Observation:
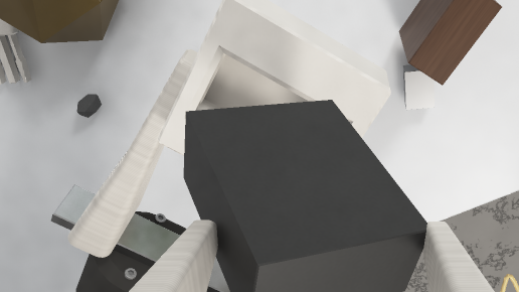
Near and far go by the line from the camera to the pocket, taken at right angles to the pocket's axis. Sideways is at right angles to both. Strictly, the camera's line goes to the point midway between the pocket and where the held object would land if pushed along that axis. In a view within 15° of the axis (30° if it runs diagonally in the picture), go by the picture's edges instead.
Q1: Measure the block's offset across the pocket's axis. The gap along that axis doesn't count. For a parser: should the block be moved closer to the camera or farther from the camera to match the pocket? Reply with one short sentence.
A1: It should be moved farther from the camera.

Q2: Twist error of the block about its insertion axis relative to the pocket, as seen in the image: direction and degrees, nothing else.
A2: counterclockwise 22°

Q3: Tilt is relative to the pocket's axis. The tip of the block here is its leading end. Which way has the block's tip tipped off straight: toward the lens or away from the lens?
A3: Toward the lens, by 7°.

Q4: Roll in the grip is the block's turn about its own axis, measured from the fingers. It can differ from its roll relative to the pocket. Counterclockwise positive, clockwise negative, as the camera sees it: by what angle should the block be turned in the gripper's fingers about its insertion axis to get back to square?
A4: 13°

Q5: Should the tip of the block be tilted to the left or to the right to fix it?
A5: The tip should be tilted to the right.
